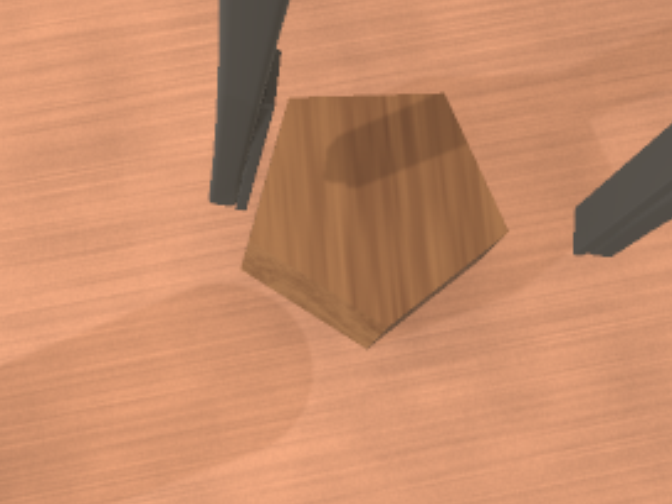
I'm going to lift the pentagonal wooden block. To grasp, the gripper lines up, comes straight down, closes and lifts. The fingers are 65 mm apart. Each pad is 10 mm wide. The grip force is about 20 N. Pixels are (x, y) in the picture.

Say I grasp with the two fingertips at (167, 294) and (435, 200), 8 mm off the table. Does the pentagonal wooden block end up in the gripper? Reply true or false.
false
